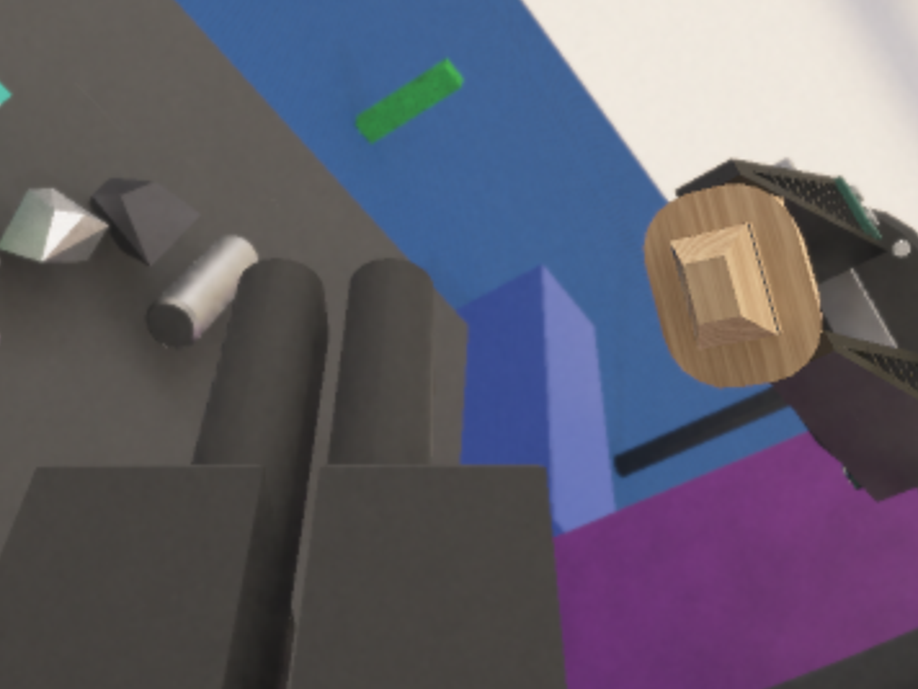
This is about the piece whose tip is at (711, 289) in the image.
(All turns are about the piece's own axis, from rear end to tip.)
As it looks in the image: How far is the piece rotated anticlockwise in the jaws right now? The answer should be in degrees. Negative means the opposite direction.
-14.2

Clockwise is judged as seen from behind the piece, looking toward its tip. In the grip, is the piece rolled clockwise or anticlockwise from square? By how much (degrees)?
anticlockwise, 14.2 deg

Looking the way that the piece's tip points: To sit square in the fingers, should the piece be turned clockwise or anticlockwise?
clockwise

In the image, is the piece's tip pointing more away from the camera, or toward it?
toward

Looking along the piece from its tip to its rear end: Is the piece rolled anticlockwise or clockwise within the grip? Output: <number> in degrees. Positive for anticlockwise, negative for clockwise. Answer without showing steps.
-14.2
